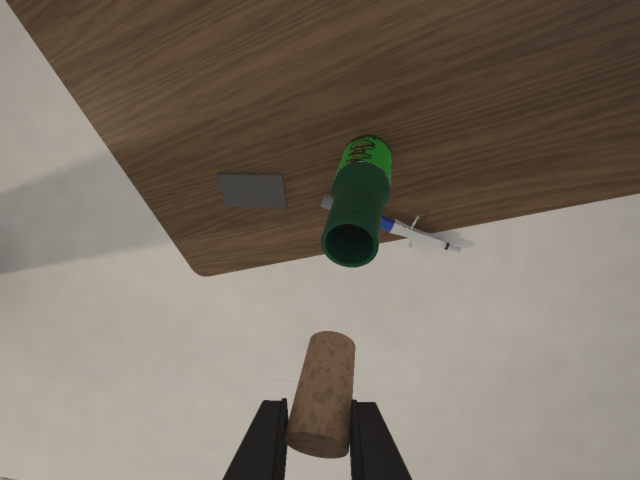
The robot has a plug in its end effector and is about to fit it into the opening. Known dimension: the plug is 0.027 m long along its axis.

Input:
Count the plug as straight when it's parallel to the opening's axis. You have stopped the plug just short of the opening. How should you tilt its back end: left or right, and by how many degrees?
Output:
Left, 2°
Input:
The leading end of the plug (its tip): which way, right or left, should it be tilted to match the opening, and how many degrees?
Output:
Right, 2°
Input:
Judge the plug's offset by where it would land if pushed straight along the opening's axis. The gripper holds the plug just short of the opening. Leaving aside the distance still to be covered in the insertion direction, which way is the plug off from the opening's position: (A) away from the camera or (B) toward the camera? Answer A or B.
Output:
A
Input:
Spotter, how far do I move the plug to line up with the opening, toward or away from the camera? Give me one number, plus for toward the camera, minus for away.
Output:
+18 mm
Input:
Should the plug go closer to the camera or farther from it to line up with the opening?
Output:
Closer
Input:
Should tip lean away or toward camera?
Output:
away
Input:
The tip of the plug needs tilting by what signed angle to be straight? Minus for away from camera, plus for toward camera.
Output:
-6°
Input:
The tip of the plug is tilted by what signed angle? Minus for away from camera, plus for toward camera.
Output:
+6°
